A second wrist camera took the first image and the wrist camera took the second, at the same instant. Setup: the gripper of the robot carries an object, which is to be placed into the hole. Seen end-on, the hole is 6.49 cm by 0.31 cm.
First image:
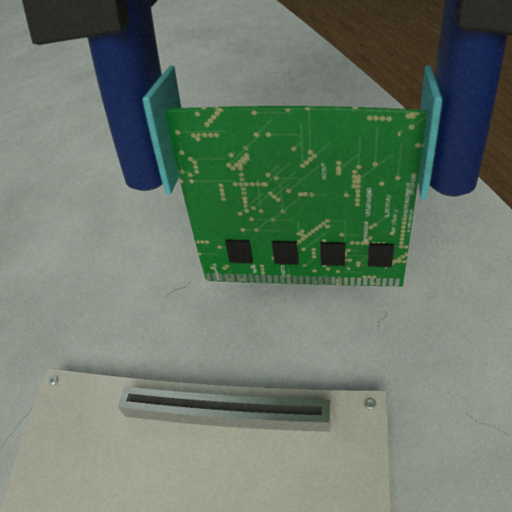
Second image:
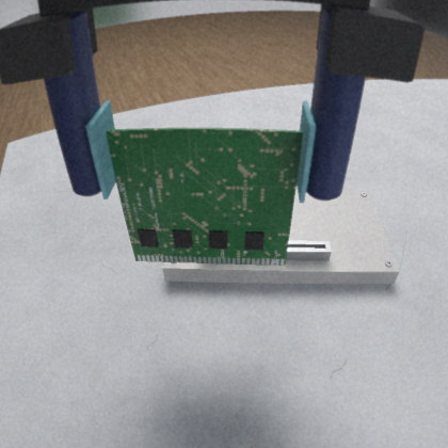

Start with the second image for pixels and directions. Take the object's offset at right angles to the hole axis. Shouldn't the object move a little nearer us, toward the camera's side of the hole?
No
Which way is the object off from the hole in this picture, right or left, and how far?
Left, 25.8 mm
